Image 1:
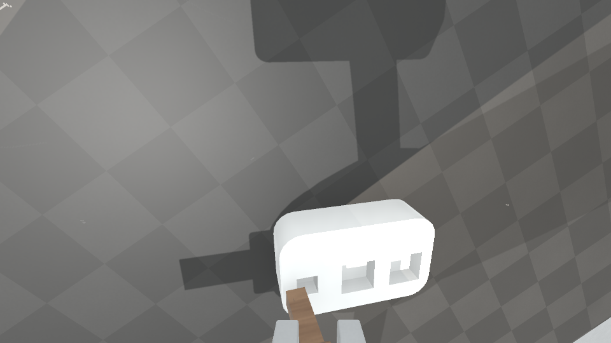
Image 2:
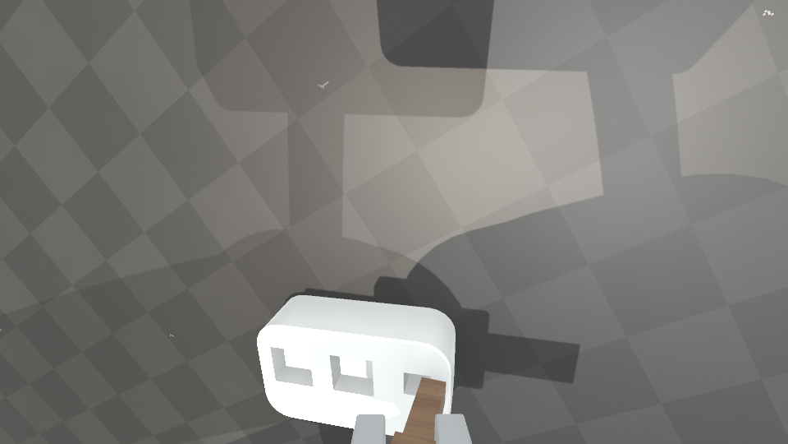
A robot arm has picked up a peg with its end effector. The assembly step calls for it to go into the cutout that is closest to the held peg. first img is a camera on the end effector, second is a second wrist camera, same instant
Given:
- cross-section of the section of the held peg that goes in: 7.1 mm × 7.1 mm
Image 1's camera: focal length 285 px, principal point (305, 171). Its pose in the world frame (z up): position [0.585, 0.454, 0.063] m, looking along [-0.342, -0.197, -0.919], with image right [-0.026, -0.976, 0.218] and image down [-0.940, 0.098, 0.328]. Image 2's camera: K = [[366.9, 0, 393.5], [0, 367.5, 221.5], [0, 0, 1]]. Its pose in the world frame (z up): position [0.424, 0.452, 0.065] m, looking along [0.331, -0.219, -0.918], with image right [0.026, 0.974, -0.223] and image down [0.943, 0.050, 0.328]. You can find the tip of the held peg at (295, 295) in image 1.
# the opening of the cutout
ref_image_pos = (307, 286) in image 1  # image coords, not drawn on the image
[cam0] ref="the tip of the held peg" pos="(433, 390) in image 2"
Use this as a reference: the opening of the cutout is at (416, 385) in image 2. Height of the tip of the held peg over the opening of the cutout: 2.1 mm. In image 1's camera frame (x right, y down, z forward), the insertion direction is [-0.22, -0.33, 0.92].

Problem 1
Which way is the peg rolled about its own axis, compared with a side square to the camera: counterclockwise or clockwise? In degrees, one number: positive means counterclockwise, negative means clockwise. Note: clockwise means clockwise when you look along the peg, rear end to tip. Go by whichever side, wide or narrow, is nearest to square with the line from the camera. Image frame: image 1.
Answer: -12

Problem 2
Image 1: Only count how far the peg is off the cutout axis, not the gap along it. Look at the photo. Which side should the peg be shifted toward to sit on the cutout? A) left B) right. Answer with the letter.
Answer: B

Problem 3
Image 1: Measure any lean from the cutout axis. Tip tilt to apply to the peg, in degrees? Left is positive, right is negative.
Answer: -2°

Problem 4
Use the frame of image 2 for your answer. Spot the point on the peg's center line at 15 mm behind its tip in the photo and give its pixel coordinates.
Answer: (422, 428)

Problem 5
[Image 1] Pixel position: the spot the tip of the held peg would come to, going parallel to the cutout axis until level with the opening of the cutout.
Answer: (294, 291)

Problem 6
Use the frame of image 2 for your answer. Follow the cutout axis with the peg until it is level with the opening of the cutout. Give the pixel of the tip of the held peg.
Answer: (434, 384)

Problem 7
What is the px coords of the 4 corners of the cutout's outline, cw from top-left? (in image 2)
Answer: (403, 372), (430, 376), (430, 398), (403, 394)

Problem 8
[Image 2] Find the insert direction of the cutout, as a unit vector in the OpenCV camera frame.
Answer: [0.22, -0.33, 0.92]

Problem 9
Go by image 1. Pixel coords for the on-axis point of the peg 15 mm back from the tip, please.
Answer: (306, 332)

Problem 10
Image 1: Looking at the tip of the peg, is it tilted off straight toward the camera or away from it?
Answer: Toward

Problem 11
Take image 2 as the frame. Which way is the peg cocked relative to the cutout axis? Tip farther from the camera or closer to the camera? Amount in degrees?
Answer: Farther, 6°
